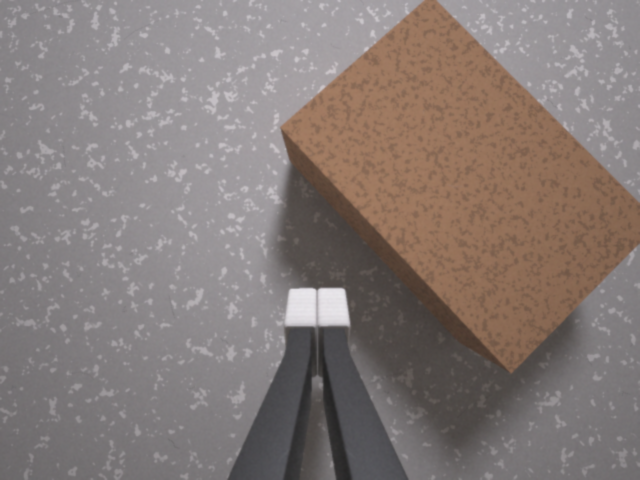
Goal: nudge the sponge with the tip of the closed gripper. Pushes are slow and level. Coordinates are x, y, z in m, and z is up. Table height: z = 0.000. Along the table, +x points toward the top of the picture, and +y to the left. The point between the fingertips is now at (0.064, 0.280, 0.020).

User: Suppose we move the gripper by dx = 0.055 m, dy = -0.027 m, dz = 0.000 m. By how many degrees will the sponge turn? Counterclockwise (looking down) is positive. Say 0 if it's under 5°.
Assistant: -29

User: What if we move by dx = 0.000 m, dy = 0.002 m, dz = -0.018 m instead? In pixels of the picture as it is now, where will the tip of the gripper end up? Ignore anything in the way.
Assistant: (311, 305)

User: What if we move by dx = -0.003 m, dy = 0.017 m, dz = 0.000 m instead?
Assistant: (268, 322)
